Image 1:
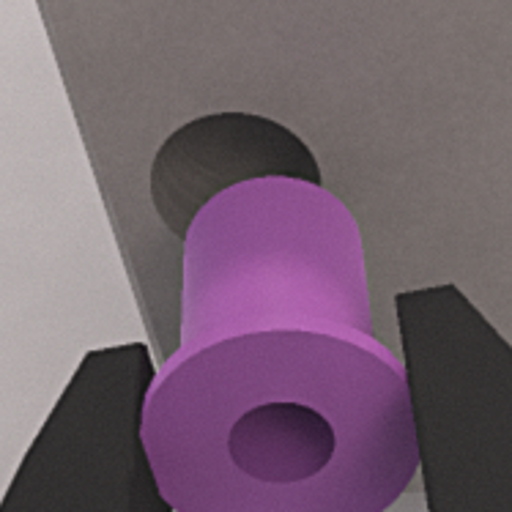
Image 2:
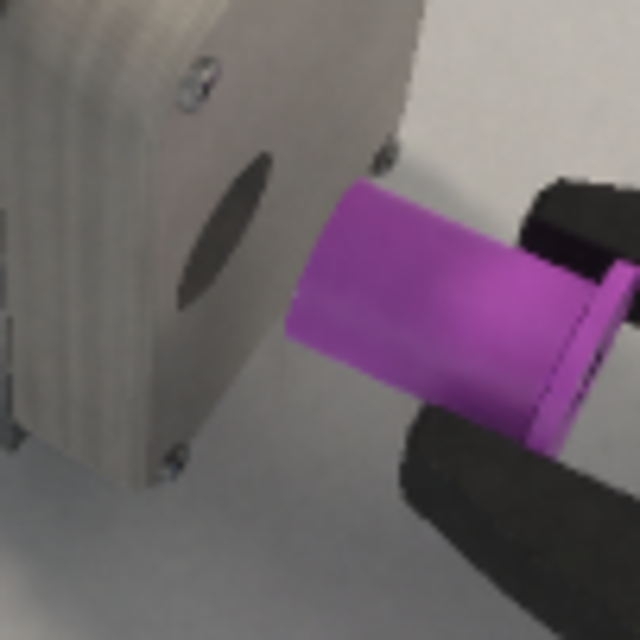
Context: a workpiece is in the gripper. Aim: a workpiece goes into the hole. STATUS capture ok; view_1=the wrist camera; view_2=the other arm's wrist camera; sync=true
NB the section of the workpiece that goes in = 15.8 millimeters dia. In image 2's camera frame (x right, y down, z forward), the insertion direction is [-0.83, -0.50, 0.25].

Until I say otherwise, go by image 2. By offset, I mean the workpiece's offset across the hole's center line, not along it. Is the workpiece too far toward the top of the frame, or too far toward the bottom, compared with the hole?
Too far toward the top
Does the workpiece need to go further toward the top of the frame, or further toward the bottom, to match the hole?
Further toward the bottom
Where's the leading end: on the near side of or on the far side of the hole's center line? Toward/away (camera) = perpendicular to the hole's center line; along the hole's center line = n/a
far side
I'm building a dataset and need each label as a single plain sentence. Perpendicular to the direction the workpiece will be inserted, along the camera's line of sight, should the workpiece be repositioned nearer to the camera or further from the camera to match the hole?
It should be repositioned nearer to the camera.
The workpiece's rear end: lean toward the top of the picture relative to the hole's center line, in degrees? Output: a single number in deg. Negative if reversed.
+5
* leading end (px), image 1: x=272, y=253
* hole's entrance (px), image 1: x=235, y=187
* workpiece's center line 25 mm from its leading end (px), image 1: x=281, y=436
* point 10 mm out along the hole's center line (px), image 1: x=227, y=249
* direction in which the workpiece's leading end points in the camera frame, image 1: [0.02, -0.59, 0.81]
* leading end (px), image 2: x=324, y=258
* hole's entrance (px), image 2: x=224, y=231
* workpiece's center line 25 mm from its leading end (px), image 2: x=579, y=376
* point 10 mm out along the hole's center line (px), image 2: x=319, y=285
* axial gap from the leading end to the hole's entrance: 9 mm
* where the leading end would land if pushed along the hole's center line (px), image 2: x=243, y=212
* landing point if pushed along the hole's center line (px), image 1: x=277, y=200
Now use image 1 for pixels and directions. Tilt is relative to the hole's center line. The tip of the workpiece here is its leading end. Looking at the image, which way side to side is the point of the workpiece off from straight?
Left
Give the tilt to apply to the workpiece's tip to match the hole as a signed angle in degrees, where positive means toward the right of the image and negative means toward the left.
+4°
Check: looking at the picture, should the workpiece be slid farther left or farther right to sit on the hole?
Farther left
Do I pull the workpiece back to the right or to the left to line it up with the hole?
left
